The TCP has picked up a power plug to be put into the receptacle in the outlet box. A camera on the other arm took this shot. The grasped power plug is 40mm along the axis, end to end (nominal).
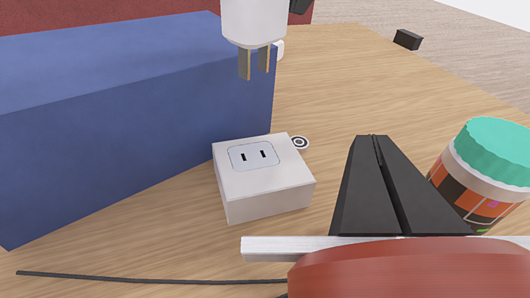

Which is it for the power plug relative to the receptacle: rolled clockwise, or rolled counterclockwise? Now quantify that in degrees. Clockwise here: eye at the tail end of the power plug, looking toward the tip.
29 degrees counterclockwise

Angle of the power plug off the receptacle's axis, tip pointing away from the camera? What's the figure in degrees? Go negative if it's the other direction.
0

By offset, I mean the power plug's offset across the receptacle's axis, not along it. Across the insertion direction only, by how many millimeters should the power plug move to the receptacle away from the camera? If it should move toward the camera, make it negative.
+1.6 mm

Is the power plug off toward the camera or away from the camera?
toward the camera

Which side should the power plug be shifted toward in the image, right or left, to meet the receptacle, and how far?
Right, 1.4 mm

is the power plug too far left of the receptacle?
yes
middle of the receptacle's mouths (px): [253, 155]
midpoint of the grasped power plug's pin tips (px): [253, 74]
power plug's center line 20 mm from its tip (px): [254, 30]
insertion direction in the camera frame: [-0.07, 0.73, 0.68]
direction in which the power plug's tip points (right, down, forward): [-0.06, 0.73, 0.68]
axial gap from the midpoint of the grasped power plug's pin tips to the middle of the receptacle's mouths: 55.3 mm
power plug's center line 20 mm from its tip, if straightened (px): [255, 30]
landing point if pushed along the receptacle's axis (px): [251, 157]
